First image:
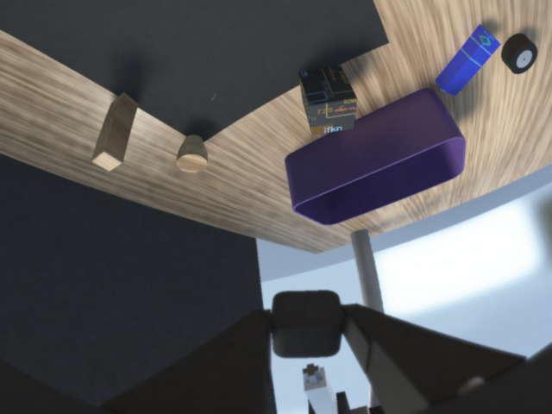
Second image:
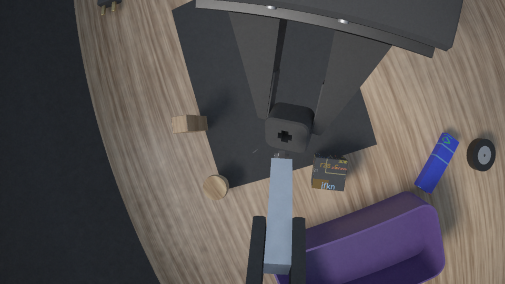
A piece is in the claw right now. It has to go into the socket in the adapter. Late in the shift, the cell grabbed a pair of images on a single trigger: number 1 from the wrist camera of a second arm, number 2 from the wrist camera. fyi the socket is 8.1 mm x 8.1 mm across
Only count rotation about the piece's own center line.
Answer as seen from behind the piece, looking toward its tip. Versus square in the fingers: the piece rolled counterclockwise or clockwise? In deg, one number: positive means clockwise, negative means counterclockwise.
3
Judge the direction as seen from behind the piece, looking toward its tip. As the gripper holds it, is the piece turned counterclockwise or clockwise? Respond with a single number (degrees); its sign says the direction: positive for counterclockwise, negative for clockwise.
-3
